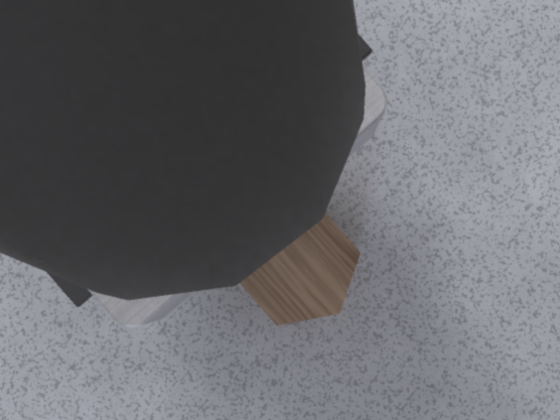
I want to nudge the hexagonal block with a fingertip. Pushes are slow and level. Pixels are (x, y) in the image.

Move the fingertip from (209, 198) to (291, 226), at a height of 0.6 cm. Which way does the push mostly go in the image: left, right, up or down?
right

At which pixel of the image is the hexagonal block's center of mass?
(297, 265)

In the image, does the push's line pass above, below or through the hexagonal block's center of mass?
Above it

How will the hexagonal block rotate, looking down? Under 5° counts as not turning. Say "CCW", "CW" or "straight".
CW
